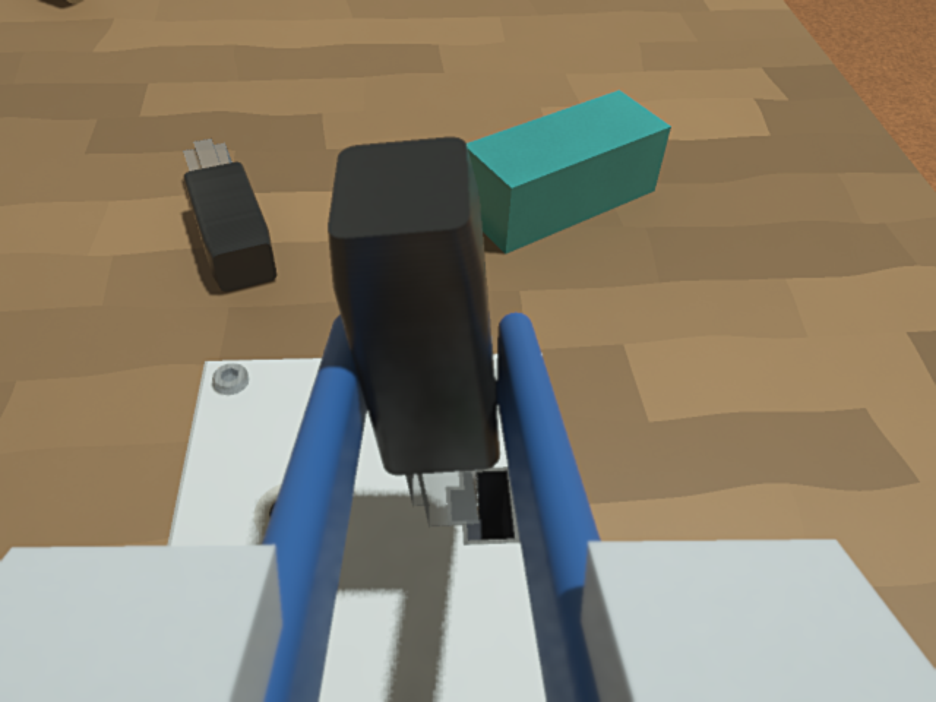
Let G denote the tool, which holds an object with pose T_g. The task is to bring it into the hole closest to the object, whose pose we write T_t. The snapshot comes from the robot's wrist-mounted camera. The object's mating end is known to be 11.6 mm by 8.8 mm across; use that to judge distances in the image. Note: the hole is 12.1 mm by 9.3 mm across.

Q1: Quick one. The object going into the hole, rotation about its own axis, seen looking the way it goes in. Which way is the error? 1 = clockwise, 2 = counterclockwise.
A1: 1
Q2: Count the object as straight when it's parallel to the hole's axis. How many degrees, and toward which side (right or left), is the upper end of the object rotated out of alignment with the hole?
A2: 7° to the left
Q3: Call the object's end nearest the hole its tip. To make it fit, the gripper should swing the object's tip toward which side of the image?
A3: Left
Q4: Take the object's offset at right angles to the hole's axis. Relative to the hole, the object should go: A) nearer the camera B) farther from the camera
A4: B
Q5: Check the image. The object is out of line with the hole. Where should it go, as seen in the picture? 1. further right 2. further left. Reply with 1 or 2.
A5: 1
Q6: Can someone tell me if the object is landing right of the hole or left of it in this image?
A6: It's landing left of it.
